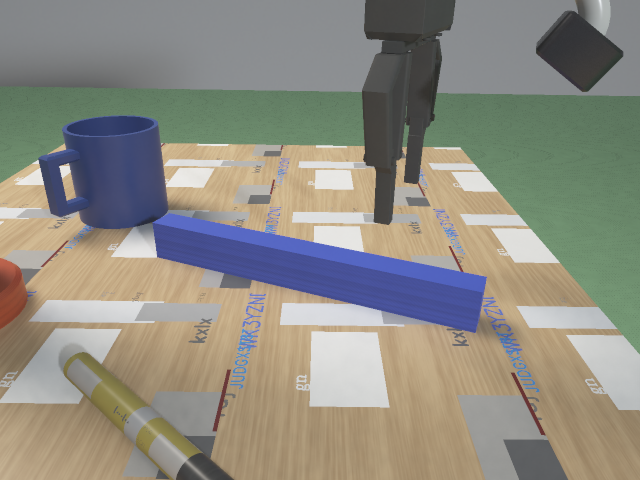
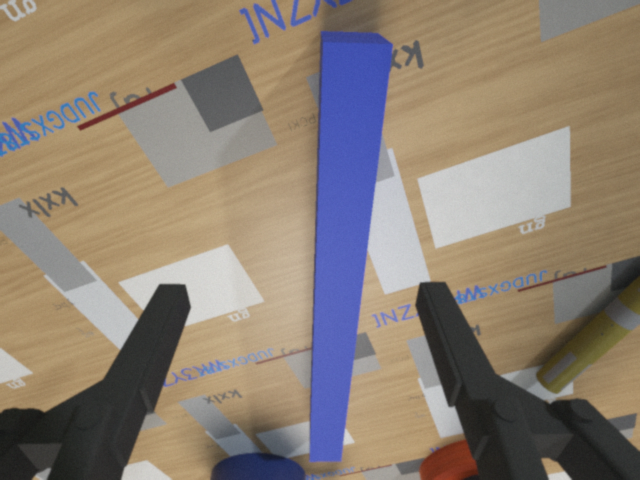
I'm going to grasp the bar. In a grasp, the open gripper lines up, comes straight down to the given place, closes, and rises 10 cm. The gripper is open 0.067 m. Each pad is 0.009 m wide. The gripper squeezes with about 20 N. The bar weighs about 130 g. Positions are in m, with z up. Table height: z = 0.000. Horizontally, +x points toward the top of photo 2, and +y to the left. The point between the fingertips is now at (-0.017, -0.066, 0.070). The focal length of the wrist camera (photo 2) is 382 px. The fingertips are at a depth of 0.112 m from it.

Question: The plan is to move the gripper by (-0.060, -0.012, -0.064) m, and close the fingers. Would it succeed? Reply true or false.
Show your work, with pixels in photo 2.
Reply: Open fingertips: (266, 297) and (394, 296)
Their height above the table: 0.005 m
Way in: clear.
The fingers overlap it by 0.024 m from their tips.
Width at the pads: 0.019 m
Once gripped, the pads press on it head-on.
Weight: about 130 g
Center of mass: (333, 309), 0.000 m horizontally from the middle of where it's gripped
The pads can hold that.
Answer: true

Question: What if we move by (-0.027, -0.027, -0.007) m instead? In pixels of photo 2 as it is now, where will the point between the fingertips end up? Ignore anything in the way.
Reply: (383, 336)

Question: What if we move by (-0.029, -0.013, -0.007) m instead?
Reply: (342, 340)

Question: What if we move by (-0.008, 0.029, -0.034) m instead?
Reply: (227, 249)

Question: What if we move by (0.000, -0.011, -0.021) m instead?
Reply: (336, 251)
